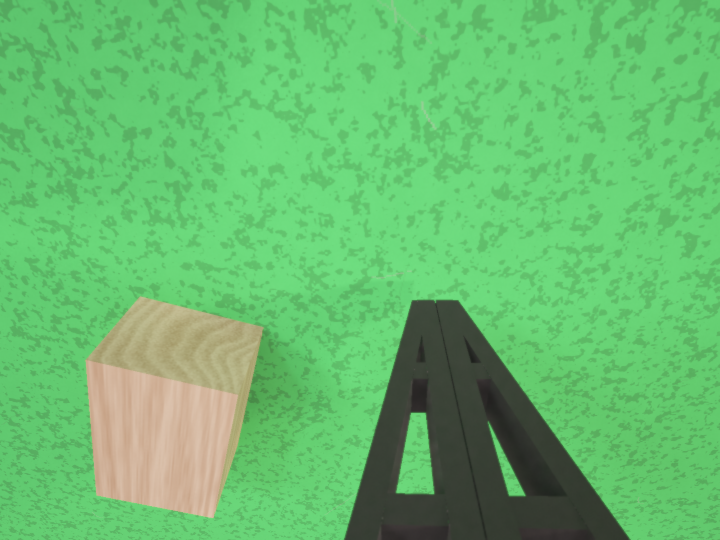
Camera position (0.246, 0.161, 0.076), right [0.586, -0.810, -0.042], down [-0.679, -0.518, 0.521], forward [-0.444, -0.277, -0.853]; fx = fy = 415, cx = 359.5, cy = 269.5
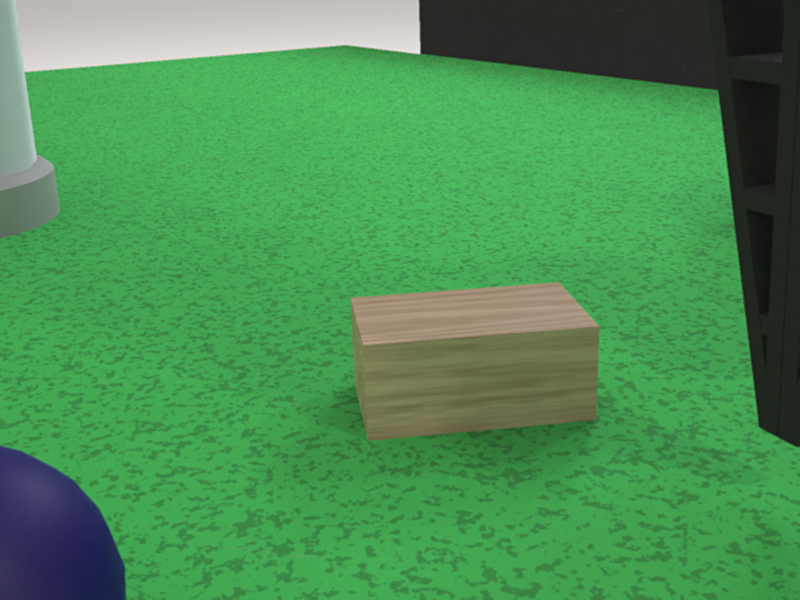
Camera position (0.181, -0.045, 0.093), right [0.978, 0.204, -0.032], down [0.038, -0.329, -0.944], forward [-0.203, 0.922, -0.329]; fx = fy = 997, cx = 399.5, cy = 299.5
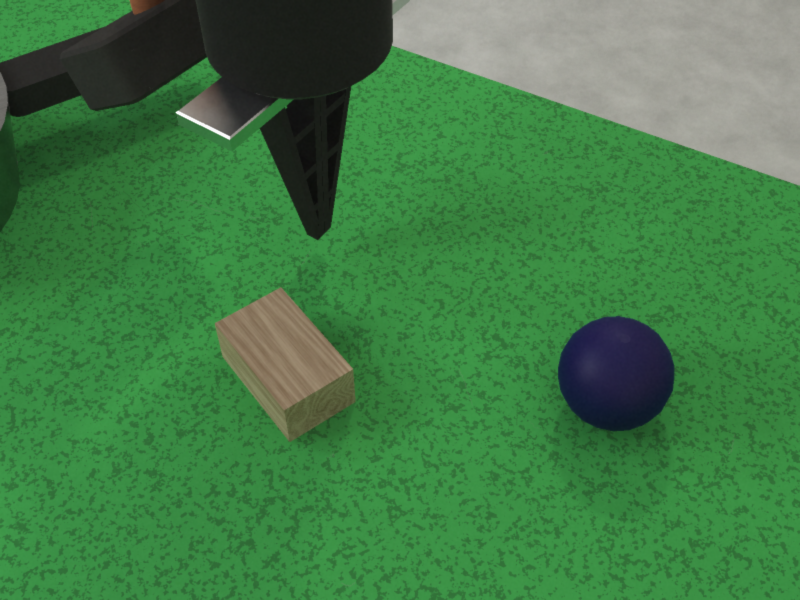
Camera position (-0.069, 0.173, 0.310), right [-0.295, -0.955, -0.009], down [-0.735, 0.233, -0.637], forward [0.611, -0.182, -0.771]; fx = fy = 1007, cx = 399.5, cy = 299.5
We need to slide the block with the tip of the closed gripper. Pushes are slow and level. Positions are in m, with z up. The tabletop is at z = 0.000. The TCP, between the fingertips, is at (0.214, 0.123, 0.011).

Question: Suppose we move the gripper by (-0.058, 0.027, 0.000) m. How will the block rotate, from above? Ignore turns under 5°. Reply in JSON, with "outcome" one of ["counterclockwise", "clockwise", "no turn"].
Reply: {"outcome": "counterclockwise"}

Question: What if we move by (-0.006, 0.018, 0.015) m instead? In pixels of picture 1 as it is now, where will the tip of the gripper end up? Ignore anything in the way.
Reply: (333, 336)

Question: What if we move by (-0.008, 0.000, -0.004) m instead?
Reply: (407, 322)
